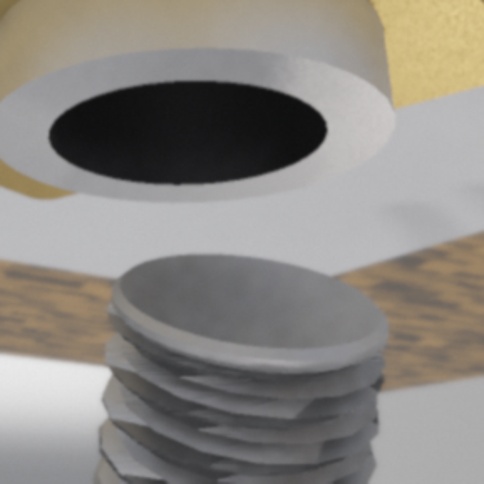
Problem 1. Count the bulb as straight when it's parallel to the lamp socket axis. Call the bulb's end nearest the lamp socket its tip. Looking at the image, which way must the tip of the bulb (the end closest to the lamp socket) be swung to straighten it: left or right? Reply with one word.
left
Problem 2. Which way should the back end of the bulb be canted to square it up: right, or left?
It should be canted right.
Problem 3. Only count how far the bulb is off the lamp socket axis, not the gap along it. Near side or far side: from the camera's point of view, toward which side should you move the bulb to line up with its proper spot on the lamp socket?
Near side
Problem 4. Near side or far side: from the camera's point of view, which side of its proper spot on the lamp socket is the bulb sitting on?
Far side
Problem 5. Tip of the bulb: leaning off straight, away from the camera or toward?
Toward
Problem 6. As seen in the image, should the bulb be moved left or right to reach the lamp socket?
Left
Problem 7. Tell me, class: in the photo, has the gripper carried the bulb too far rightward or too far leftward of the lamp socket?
It has carried it too far rightward.
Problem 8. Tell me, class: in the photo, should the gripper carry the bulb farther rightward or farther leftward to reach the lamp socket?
It should carry it farther leftward.
